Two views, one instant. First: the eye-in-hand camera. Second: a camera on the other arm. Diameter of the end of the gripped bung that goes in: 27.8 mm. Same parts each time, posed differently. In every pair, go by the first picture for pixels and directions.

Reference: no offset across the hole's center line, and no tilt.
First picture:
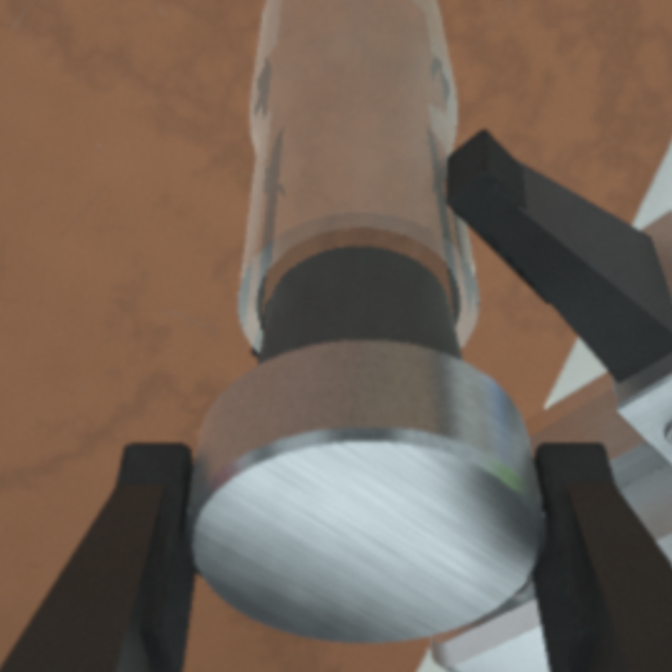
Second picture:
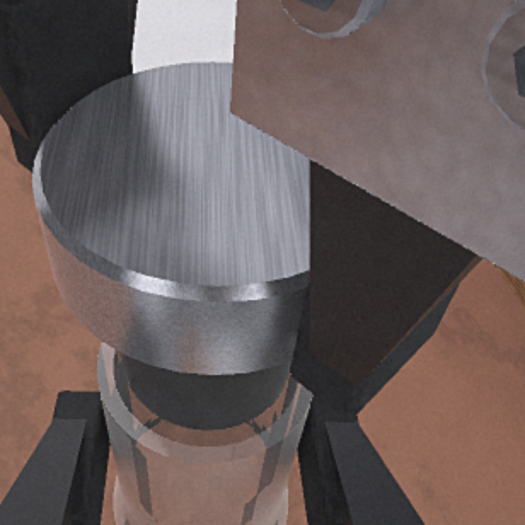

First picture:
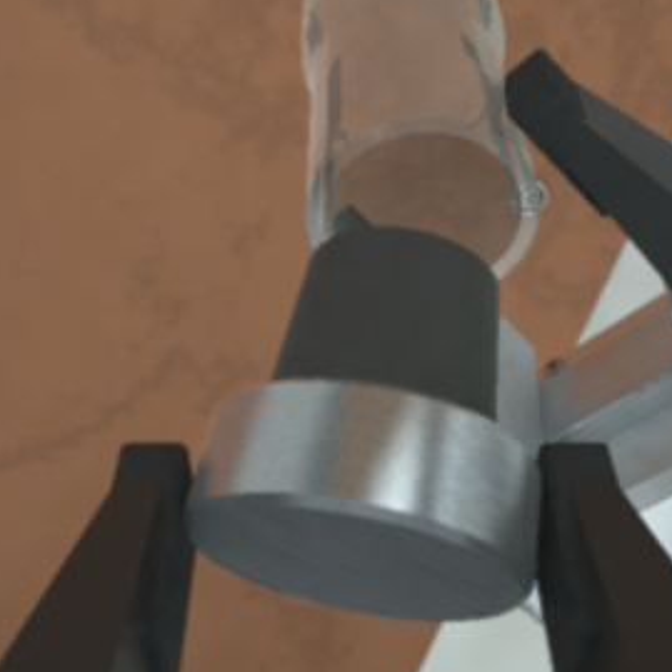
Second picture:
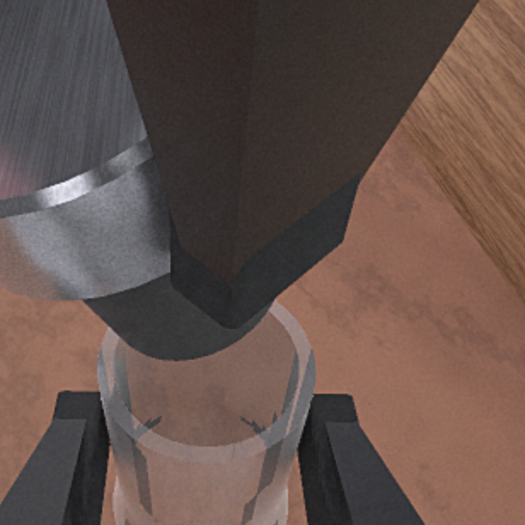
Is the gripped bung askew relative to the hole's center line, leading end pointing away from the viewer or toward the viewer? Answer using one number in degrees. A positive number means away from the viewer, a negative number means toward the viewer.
-16
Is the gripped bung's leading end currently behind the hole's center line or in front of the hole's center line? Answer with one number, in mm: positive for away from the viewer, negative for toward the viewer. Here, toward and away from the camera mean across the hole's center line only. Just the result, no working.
-1.1
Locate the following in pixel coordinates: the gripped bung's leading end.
[402, 285]
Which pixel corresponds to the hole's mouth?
[422, 218]
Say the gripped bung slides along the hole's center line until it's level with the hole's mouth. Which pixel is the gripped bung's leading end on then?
[396, 215]

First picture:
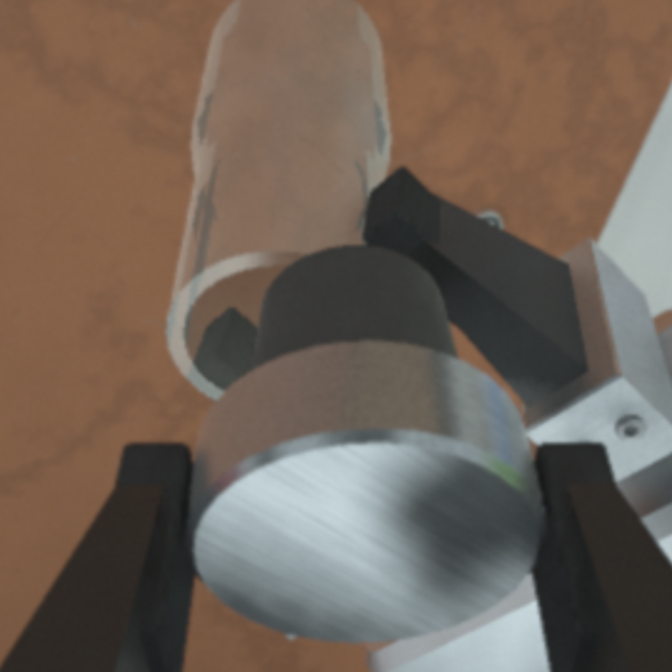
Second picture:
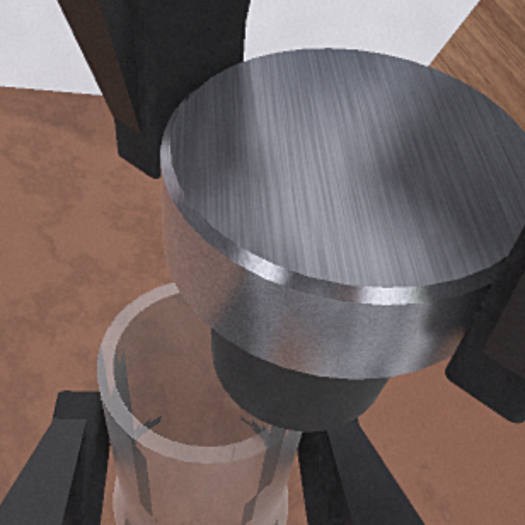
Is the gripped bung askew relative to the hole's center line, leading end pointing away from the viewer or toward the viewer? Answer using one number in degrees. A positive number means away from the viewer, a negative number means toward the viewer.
0
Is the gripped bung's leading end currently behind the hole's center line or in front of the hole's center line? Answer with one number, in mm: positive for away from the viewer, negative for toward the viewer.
-8.9
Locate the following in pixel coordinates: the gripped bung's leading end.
[351, 317]
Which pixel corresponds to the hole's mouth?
[280, 340]
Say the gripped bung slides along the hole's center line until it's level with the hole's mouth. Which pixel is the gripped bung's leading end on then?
[351, 296]

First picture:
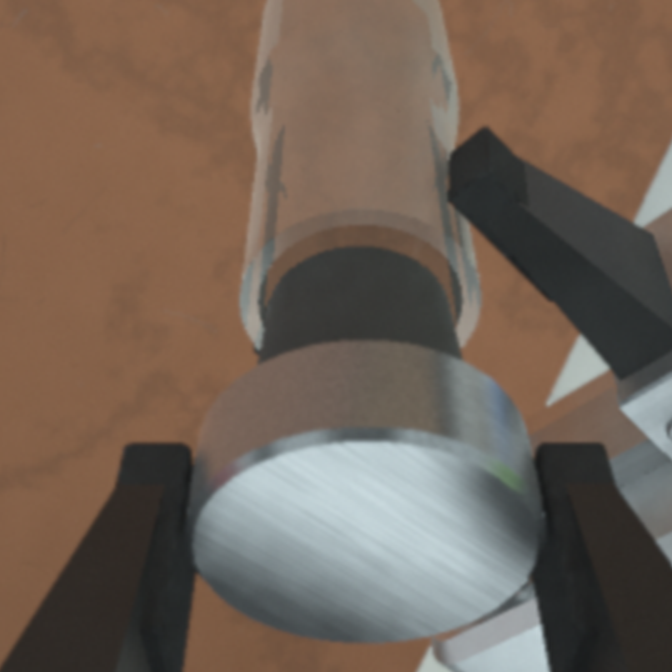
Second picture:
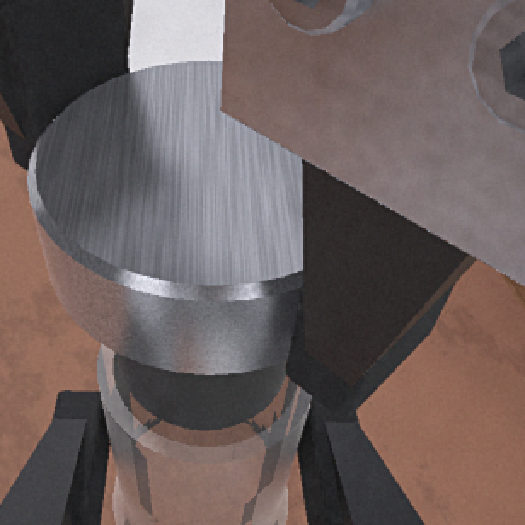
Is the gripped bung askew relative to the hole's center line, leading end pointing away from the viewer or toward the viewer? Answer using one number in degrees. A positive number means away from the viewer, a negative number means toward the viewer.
0
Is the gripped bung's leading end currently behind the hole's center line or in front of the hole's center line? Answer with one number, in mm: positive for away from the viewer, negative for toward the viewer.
0.4
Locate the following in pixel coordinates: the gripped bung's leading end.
[358, 318]
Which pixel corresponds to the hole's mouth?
[360, 307]
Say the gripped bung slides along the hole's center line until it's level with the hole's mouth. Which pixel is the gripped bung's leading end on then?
[358, 309]

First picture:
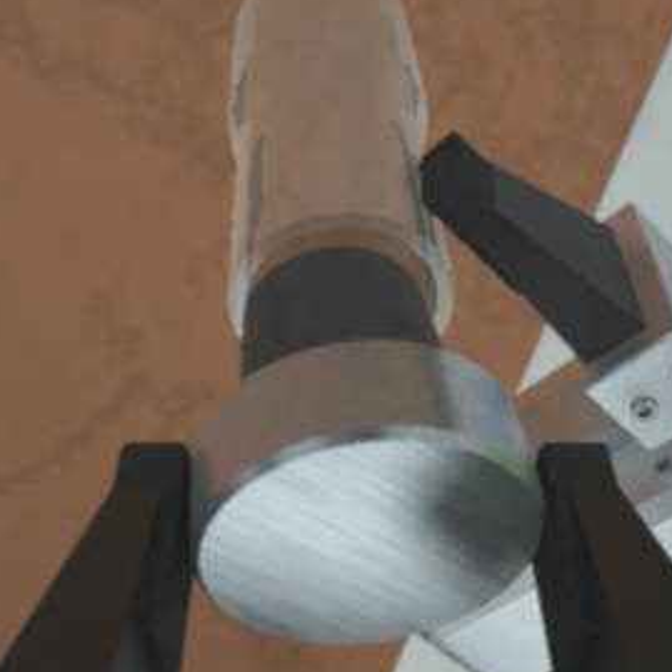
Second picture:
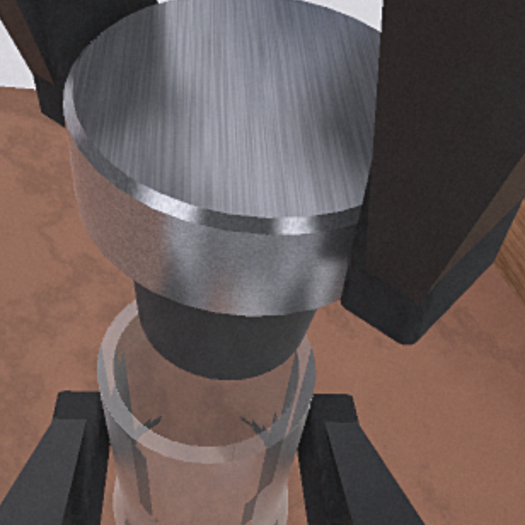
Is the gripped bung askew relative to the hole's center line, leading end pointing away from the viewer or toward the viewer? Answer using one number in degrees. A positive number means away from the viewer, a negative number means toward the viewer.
0
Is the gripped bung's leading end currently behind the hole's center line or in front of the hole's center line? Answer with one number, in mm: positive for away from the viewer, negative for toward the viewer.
-4.9
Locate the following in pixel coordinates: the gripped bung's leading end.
[334, 318]
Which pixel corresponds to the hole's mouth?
[341, 304]
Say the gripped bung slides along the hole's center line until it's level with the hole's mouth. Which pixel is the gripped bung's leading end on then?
[331, 280]
